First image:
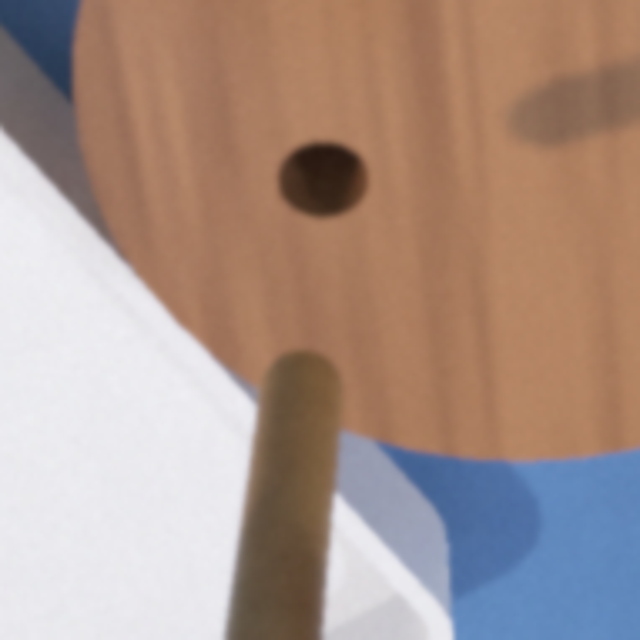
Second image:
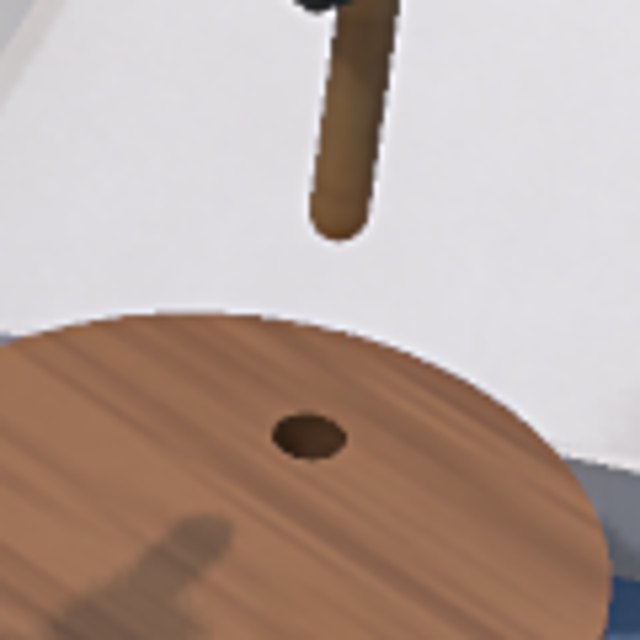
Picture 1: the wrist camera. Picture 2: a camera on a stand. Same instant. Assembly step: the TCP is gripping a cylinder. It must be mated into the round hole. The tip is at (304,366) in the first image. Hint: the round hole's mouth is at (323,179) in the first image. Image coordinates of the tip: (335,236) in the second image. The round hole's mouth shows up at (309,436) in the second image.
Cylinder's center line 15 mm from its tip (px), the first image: (289,496)
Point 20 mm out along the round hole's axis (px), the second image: (321,292)
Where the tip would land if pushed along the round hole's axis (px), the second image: (318,432)
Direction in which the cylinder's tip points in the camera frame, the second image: [-0.13, 0.90, 0.42]
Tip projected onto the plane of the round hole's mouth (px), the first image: (308,180)
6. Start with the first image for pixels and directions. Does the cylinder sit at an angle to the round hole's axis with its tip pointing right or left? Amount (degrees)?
3.4° right
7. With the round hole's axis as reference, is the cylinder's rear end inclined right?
No
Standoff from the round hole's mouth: 27.0 mm
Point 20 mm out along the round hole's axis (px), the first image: (321,313)
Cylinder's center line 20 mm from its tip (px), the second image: (357,81)
